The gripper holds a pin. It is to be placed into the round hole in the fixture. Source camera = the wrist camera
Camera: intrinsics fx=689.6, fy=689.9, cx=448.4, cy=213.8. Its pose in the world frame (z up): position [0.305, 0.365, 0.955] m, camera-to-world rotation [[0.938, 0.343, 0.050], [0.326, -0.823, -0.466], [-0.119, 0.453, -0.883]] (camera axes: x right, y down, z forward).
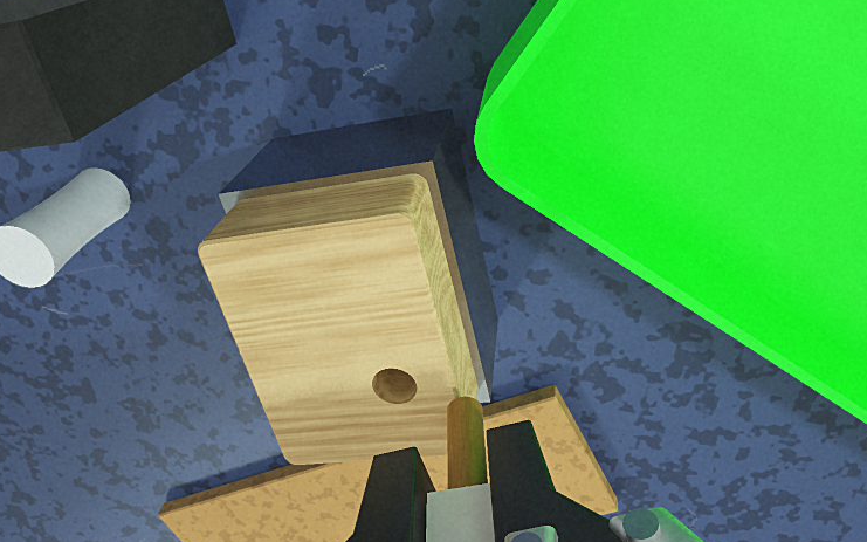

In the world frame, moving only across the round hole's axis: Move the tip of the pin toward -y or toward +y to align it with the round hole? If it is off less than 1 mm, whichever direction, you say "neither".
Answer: -y

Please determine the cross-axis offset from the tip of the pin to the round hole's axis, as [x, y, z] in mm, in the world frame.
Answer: [-14.0, -3.9, 0.0]

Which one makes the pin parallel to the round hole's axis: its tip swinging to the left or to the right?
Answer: right

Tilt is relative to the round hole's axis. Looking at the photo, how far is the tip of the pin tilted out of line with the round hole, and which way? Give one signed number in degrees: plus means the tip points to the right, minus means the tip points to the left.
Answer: -7°

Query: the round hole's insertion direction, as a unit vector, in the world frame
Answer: [0.00, 0.00, -1.00]

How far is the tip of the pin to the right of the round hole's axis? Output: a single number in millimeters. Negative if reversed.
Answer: 14.5

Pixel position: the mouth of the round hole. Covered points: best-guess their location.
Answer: [394, 386]

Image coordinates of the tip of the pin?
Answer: [464, 406]

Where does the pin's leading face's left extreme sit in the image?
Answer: [451, 405]

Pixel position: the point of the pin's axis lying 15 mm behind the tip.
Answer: [467, 466]

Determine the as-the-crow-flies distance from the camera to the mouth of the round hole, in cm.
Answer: 14.4 cm

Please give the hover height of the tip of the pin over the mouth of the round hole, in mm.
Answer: 3.1

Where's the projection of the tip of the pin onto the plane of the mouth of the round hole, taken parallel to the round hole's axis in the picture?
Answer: [466, 395]

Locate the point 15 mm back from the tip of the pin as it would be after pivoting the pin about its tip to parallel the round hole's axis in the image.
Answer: [456, 466]

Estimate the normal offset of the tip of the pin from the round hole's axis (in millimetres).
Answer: 14.6
